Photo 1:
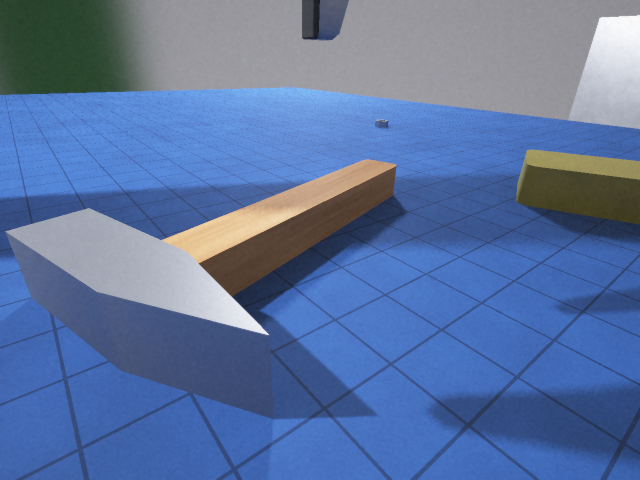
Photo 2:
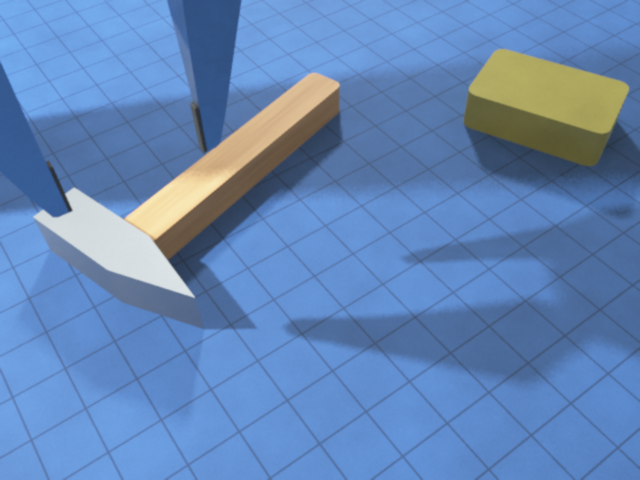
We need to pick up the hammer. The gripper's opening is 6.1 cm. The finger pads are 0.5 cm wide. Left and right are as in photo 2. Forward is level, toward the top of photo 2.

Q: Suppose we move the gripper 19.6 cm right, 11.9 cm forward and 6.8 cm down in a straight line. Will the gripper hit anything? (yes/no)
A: yes
